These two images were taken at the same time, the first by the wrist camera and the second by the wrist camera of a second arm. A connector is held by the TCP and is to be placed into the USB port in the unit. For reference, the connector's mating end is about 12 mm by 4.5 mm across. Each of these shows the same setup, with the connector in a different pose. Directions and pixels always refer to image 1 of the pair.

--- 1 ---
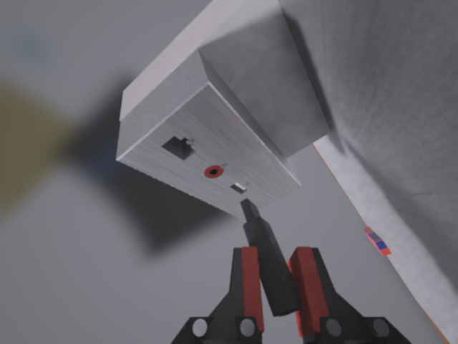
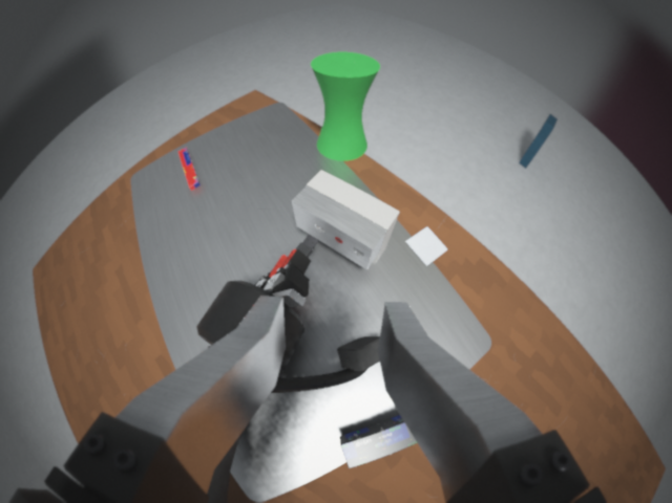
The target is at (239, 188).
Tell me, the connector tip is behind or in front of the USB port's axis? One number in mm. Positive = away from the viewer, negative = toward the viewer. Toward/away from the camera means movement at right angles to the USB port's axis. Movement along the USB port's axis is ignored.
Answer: -0.8
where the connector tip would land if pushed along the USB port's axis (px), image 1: (242, 186)

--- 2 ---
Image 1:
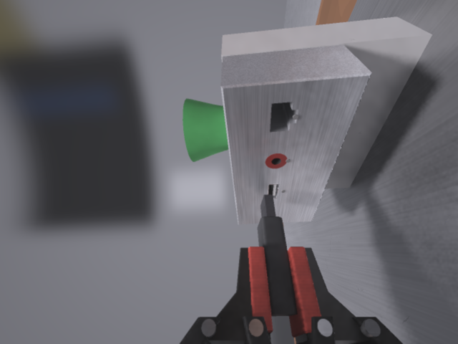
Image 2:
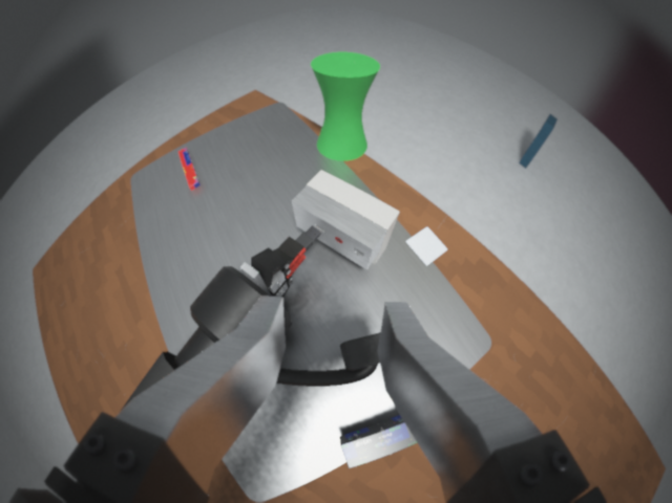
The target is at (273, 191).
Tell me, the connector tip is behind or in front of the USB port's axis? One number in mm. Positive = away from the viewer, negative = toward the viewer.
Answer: 0.0
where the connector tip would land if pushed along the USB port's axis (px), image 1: (265, 192)

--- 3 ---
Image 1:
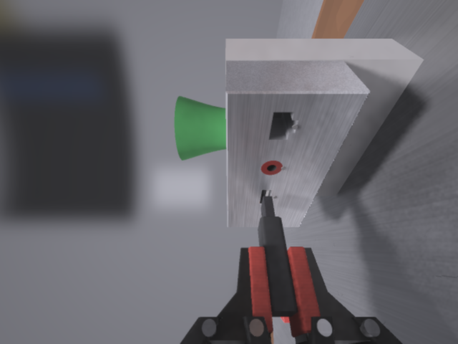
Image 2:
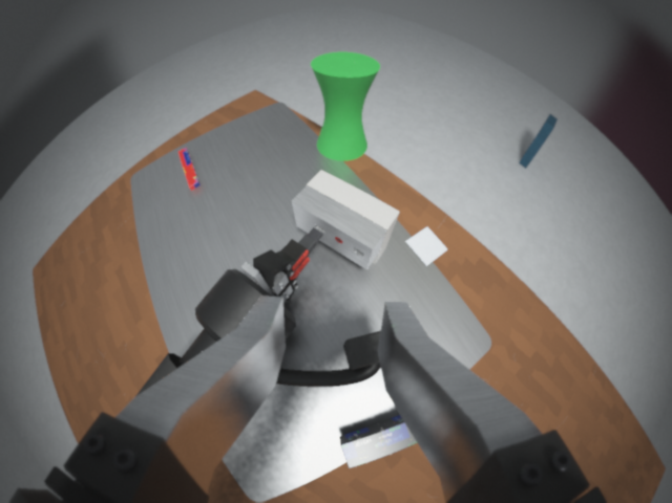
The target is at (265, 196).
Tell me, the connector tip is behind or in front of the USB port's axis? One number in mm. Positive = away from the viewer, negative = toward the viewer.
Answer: 0.0
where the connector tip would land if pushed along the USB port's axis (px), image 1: (265, 196)

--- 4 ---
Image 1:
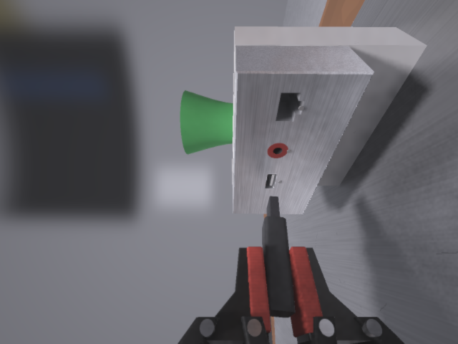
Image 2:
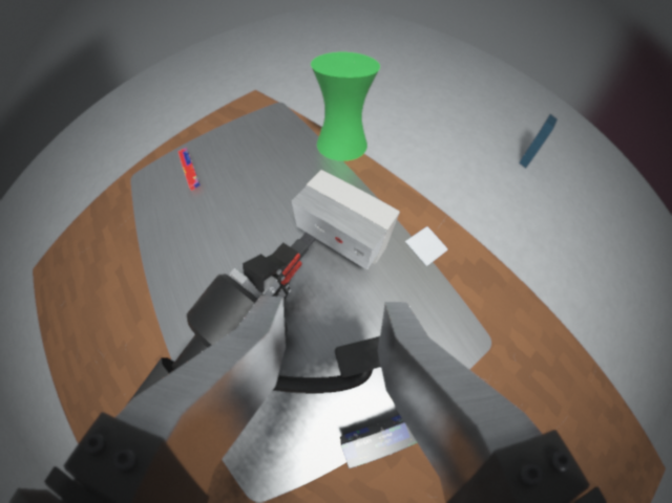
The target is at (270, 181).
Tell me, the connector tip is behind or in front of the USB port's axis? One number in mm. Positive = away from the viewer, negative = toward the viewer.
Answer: 2.8
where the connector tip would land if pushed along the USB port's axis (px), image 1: (269, 184)

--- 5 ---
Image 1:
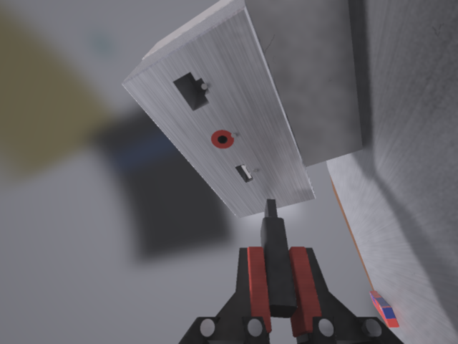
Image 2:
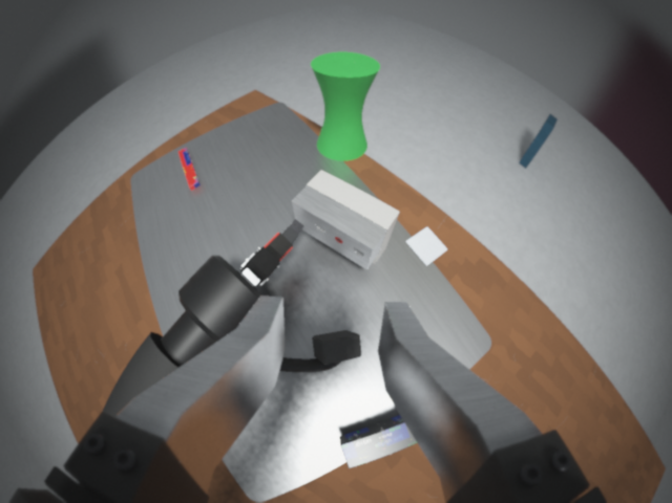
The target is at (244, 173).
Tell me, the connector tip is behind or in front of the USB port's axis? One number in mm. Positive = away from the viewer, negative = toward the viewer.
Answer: 21.5
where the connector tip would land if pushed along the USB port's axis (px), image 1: (268, 199)

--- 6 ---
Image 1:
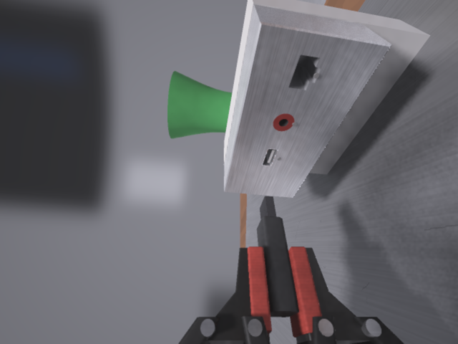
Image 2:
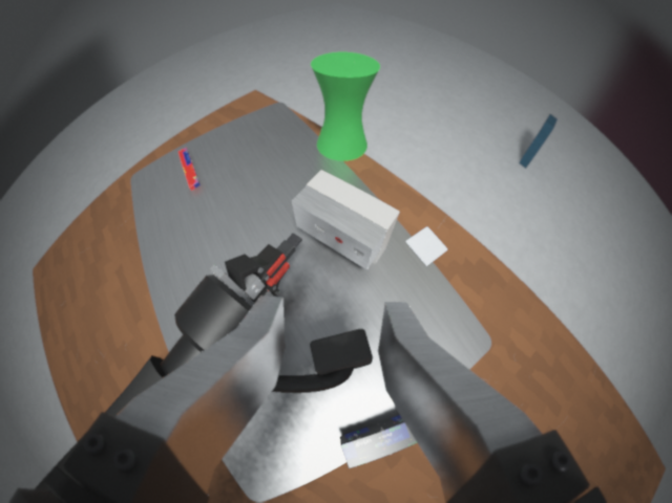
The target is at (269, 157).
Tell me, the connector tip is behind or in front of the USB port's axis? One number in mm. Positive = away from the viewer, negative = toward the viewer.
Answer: 12.0
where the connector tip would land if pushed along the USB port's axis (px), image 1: (262, 173)
